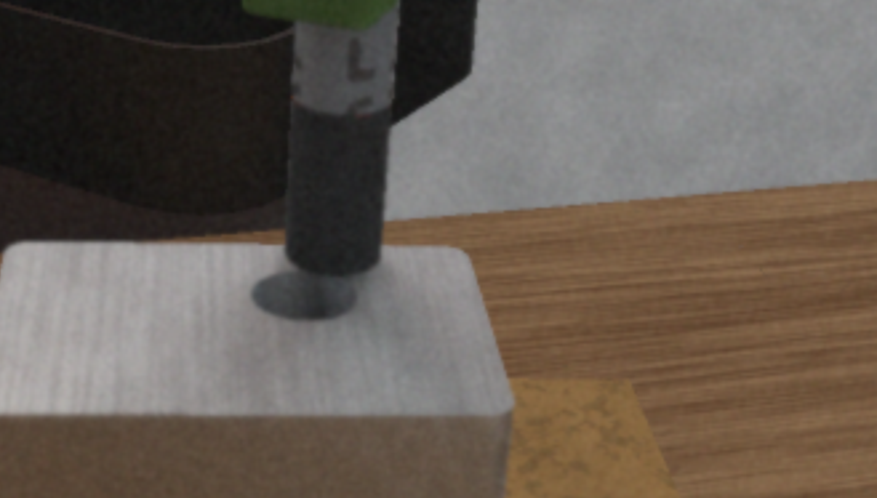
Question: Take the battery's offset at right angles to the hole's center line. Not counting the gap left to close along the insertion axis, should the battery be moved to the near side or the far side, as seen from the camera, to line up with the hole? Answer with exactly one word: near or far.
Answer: near
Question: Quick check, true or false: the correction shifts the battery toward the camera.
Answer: True
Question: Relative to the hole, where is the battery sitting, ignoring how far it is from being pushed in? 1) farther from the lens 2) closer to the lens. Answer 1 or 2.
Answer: 1
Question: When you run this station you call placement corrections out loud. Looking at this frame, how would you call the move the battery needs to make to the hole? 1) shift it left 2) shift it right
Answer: 1
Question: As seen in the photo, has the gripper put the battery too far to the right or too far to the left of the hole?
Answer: It has put it too far to the right.
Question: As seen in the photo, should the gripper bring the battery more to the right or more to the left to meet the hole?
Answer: It should bring it more to the left.
